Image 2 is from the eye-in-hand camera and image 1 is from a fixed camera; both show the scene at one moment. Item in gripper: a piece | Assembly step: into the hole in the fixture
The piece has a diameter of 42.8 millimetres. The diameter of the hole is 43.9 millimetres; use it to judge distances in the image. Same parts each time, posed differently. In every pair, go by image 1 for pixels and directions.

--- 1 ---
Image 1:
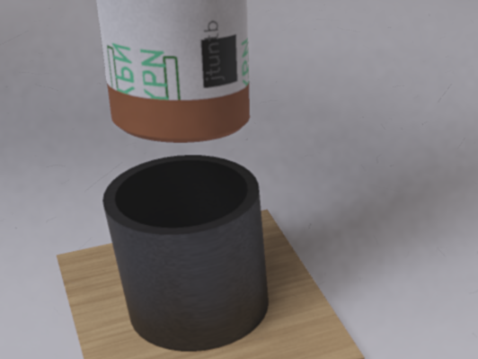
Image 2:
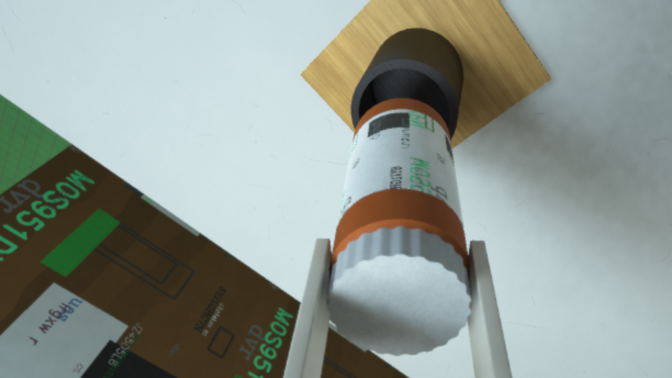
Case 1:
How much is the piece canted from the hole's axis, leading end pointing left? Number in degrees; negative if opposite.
4

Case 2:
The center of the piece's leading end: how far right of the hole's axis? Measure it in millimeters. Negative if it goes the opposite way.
3.4
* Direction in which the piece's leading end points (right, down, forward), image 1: [-0.06, 0.84, 0.54]
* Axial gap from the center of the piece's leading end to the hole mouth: 24.6 mm

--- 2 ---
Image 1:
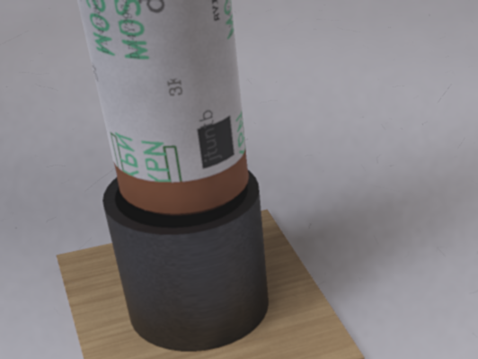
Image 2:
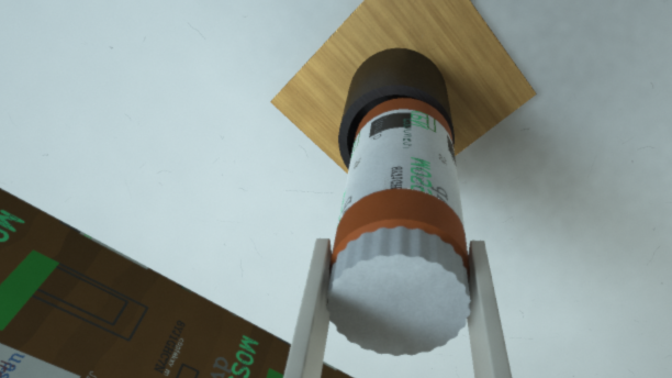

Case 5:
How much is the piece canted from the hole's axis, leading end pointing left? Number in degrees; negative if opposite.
0

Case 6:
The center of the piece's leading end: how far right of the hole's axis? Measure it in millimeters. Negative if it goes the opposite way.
1.5
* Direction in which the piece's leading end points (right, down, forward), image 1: [-0.02, 0.75, 0.66]
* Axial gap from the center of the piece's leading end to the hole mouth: 1.2 mm

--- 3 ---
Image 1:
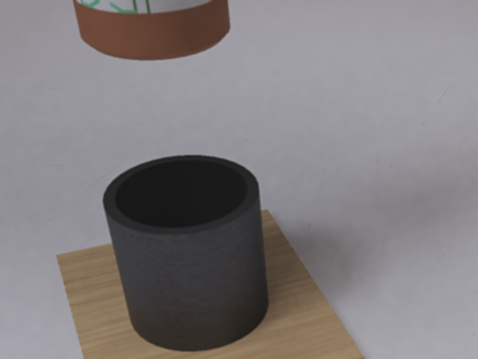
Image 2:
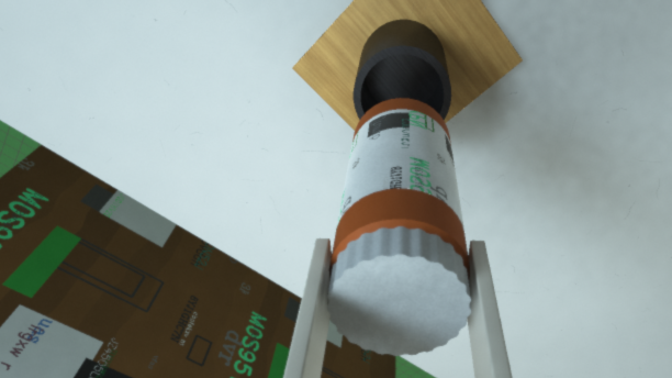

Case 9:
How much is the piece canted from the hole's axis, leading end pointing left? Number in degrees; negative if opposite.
0

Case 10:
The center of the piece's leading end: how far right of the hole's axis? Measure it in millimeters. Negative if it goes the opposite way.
0.0
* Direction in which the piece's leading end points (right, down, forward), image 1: [-0.03, 0.76, 0.65]
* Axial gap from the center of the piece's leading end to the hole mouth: 52.9 mm

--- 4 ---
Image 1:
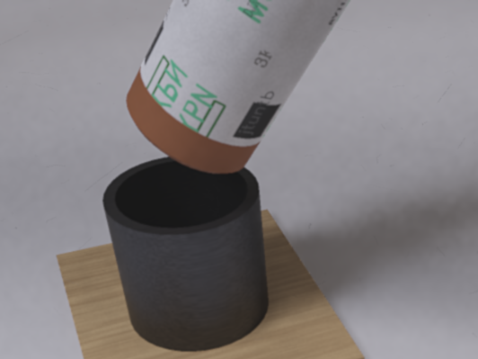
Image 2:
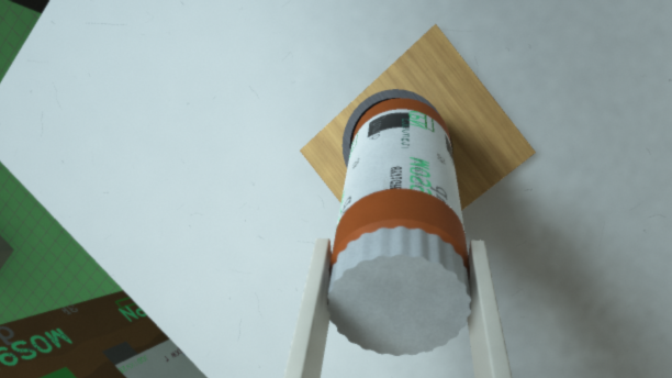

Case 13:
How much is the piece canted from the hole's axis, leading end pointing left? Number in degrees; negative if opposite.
31

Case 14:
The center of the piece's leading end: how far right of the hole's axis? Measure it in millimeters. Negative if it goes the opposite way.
4.5
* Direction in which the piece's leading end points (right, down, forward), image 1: [-0.56, 0.63, 0.53]
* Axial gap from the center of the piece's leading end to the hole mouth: 18.9 mm

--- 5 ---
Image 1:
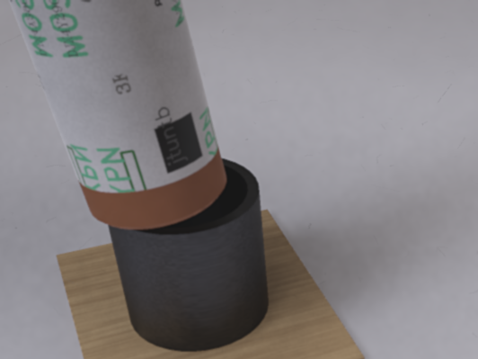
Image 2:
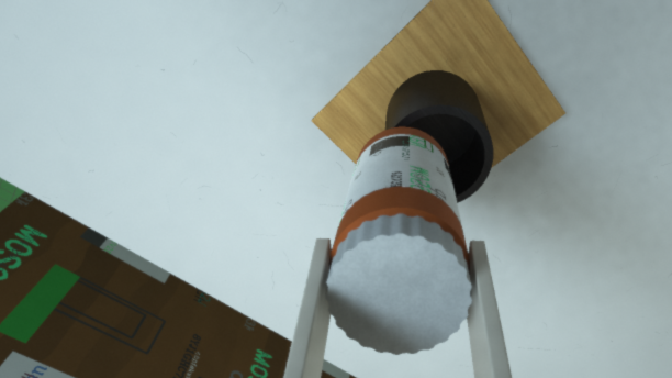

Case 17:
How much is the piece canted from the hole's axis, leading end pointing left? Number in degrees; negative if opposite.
-7

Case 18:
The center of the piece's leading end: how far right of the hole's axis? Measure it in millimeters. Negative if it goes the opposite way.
-7.1
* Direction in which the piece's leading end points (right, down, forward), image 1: [0.10, 0.78, 0.62]
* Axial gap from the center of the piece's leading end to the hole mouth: 8.1 mm
